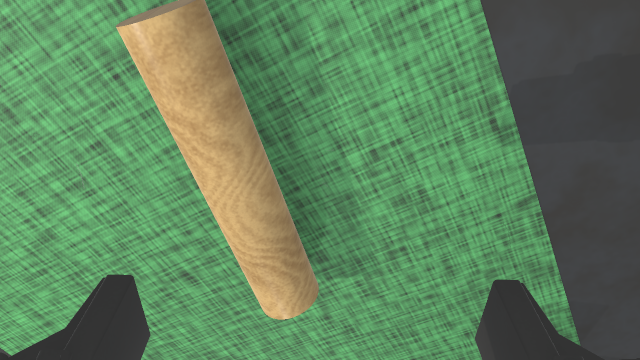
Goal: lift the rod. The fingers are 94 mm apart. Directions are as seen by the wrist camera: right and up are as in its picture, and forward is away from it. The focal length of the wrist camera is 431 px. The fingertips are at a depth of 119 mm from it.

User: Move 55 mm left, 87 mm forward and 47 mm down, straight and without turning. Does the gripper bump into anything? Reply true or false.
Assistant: false

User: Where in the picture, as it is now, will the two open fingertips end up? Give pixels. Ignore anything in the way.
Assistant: [103, 351] and [300, 353]

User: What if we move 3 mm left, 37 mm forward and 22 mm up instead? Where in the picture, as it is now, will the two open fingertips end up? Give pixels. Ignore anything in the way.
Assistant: [177, 215] and [436, 219]

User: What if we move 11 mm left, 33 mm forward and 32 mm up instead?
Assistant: [150, 187] and [415, 191]
